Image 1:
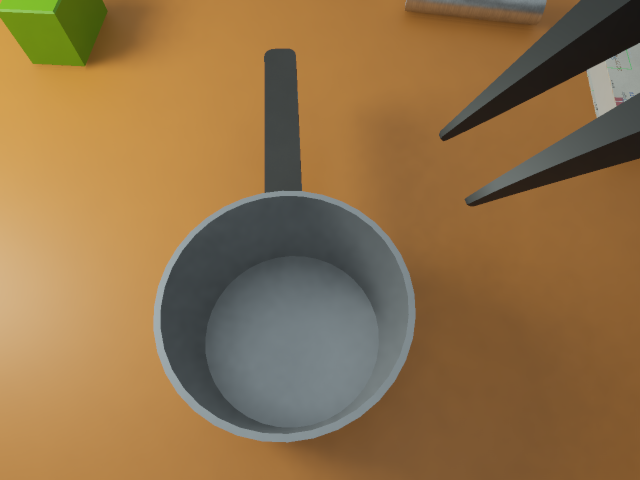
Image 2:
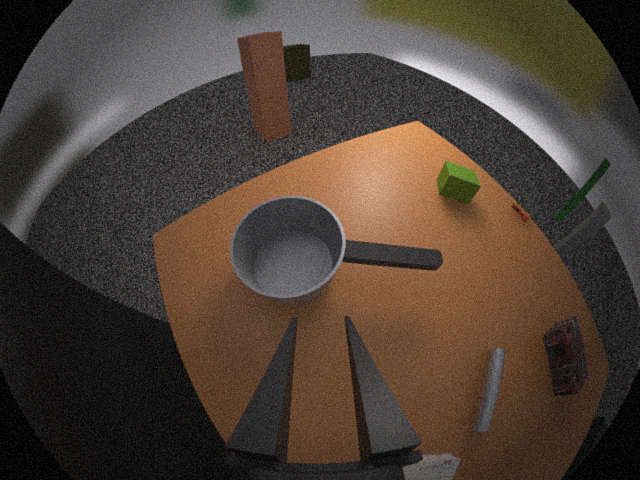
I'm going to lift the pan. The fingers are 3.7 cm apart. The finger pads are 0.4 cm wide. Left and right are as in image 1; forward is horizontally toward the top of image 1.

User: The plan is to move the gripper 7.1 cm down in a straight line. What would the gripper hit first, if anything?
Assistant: Nothing
